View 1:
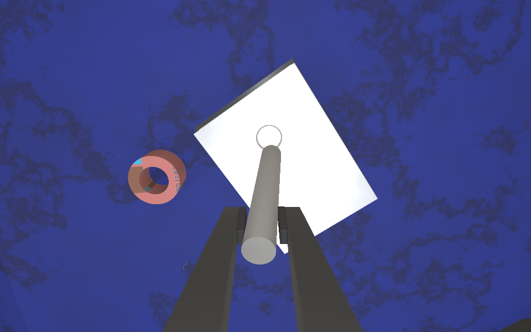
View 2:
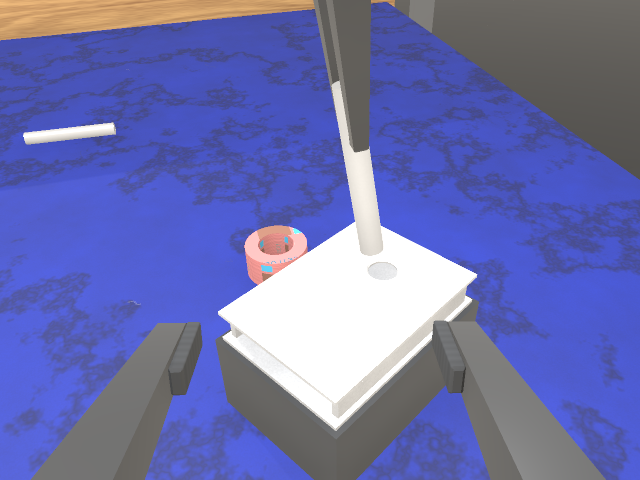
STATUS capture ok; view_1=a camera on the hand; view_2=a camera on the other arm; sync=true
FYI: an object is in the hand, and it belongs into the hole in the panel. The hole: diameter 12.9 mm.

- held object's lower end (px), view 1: (271,154)
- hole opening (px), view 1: (269,137)
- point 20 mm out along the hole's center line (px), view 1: (270,146)
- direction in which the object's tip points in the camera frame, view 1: [0.07, -0.42, 0.90]
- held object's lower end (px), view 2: (371,248)
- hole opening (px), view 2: (382,269)
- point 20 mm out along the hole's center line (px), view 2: (385,232)
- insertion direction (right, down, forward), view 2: [0.02, 0.79, 0.61]
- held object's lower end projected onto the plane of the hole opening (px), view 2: (370,272)
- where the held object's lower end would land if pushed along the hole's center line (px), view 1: (270,148)
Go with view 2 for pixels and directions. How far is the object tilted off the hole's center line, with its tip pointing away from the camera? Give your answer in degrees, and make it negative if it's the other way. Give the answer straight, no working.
-2
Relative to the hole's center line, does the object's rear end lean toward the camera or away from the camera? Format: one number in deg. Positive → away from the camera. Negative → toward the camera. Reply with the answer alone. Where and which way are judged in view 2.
2
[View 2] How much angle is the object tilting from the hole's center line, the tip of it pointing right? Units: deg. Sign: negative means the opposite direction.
9
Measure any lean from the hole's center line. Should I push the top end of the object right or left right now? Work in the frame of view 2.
Right
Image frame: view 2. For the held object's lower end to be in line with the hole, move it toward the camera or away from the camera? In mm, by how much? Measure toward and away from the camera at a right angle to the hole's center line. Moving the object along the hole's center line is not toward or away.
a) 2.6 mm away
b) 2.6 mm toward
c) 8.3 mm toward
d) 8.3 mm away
a
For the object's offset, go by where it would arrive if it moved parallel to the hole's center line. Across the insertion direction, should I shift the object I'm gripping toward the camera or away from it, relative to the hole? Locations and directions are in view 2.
I should shift it away from the camera.
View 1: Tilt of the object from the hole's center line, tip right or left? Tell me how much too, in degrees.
5° right
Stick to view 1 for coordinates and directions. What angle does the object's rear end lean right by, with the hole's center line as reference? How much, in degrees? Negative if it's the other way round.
-5
